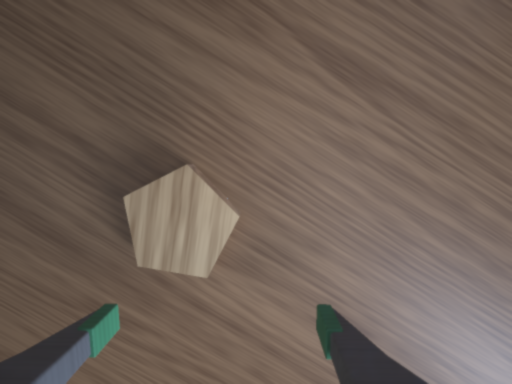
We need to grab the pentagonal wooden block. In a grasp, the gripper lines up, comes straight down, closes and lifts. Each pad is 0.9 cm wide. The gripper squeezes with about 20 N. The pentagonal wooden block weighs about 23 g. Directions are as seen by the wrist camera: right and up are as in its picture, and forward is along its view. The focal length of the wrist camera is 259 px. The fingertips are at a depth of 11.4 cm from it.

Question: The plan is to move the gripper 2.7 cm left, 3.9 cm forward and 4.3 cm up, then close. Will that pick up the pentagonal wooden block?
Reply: Yes

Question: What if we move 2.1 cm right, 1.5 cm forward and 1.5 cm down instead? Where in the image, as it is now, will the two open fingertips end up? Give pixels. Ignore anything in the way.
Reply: (176, 331) and (350, 332)

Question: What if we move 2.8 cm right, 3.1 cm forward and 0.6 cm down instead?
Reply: (197, 299) and (352, 300)

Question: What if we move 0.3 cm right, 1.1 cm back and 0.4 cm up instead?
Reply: (112, 319) and (330, 320)

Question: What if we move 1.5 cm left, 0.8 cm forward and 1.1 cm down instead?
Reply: (97, 331) and (281, 332)

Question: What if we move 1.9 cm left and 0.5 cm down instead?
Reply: (76, 327) and (272, 329)
